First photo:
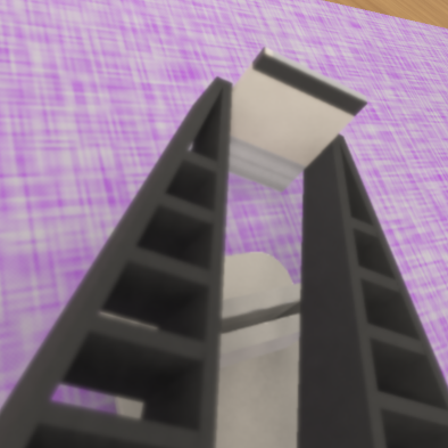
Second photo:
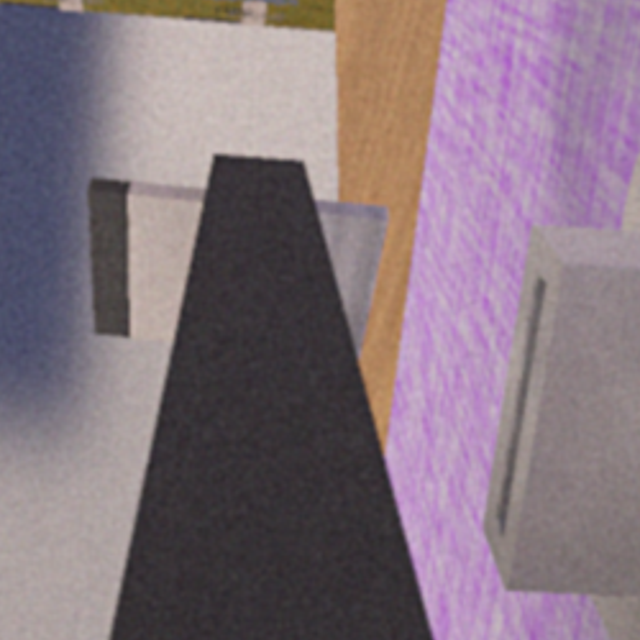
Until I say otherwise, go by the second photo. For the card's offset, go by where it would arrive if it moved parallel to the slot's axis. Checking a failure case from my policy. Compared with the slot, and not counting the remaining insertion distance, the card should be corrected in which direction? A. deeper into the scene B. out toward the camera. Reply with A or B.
B

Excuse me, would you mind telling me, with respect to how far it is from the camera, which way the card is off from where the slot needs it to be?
Too far from the camera

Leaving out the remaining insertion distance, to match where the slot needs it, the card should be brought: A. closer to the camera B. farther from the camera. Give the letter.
A

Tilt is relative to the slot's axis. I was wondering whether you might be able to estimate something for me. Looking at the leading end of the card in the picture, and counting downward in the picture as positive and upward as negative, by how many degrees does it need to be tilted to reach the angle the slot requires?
-2°

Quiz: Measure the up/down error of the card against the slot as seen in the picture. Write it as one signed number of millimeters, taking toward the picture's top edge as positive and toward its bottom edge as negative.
+10.7 mm

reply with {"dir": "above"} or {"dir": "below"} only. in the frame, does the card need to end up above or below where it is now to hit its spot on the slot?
{"dir": "below"}

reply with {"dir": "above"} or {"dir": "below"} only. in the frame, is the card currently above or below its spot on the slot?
{"dir": "above"}

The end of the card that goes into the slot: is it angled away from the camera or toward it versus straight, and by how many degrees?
Toward the camera, 3°
